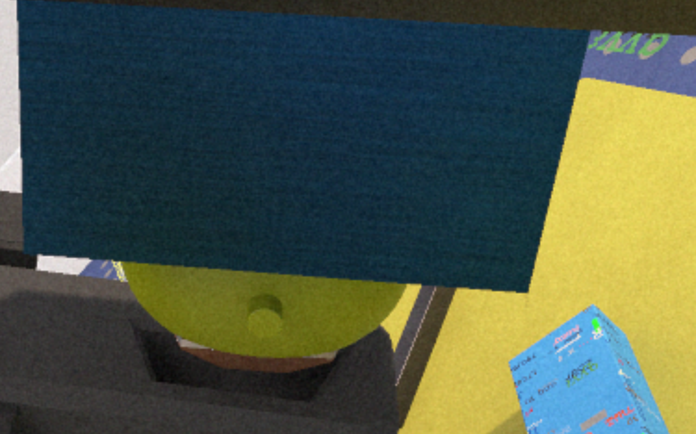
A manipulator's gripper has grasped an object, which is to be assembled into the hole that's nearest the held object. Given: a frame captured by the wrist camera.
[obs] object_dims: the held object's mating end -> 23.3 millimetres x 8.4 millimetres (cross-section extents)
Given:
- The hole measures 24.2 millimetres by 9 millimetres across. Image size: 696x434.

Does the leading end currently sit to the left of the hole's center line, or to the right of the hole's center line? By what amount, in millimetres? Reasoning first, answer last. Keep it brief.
Leading end at [254, 359], hole at [236, 359]
Gap along the axis ≈ 0.3 mm
Pushed straight in, it lands at [253, 361]
Its miss has a component of 17.1 px to the right
Scale that way ≈ 8.8 px/mm
Offset = 17.1 / 8.8 = 1.9 mm
So: 1.9 mm right

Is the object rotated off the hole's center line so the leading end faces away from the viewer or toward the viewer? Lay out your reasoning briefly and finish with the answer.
If it were straight, the object would be seen about 52° from end-on
It's seen about 49° from end-on
Its rear end leans 52 - 49 = 3° toward the viewer, so its leading end points away from the viewer
So: away

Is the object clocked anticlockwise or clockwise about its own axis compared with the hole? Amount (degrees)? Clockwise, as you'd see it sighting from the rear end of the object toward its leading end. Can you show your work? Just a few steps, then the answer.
Across its leading end, its midline runs from [210, 356] to [297, 363]
Matched to the hole, that would run from [210, 354] to [297, 364]
So it's rolled about 3° anticlockwise
So: 3 degrees anticlockwise

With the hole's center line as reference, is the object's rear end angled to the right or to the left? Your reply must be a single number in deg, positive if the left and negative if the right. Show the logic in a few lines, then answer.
Leading end at [254, 359]
30 mm back along its center line: [276, 129]
If it were straight, that would be at [281, 124]
The difference has a component of 4.4 px to the left
At about 9.89 px/mm, that's 4.4 / 9.89 = 0.4 mm
Its rear end leans asin(0.4 / 30) = 1° that way, so its leading end points to the right
So: +1
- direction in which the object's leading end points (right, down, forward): [-0.05, 0.89, 0.45]
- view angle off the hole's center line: 51 degrees
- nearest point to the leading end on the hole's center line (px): [237, 358]
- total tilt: 2 degrees
